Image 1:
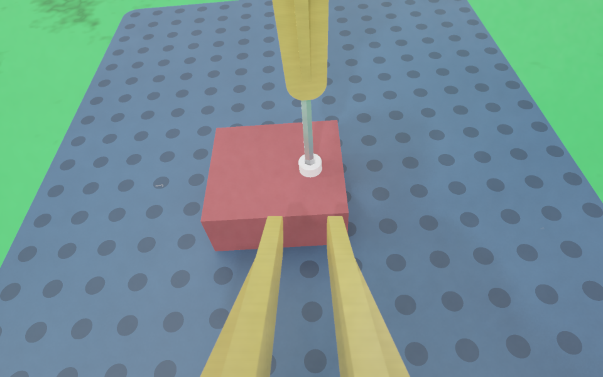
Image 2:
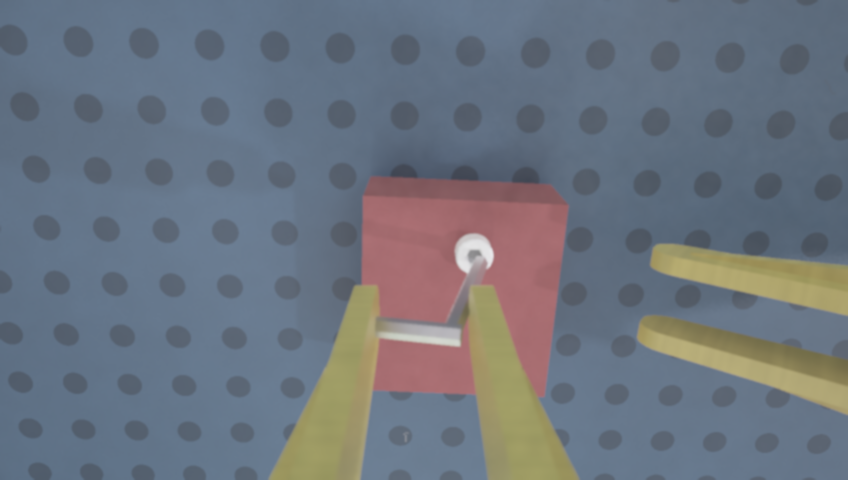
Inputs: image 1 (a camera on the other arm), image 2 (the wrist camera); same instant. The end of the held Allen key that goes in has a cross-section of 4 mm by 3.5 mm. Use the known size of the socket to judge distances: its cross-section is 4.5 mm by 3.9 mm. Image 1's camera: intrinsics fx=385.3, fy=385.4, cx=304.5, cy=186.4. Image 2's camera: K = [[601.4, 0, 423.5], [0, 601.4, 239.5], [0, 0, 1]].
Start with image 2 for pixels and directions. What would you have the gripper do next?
Swing the held Allen key's rear end 12° right and 5° away from the camera, pivoting on its tip. Roll it 3° clockwise, as seen from its rear end. Shift the held Allen key 1 mm left and 1 mm toward the camera. Then guide it straight in.
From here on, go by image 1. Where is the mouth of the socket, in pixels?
(309, 160)
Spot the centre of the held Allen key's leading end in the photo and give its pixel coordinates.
(309, 158)
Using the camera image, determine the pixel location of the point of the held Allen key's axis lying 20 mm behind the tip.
(306, 112)
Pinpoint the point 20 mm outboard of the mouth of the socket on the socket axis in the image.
(307, 124)
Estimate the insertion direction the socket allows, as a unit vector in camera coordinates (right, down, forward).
[0.06, 0.62, 0.78]
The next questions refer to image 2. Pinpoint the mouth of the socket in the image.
(474, 257)
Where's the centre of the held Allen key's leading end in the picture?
(480, 262)
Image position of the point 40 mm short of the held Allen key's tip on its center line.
(452, 331)
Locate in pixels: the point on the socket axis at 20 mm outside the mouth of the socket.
(481, 288)
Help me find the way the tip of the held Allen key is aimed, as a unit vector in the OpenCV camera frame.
[0.22, -0.29, 0.93]
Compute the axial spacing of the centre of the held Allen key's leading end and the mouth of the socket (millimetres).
3 mm
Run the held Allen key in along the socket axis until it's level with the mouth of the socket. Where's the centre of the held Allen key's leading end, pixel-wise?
(479, 258)
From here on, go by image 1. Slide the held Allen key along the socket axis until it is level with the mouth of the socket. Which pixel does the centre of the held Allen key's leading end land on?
(309, 163)
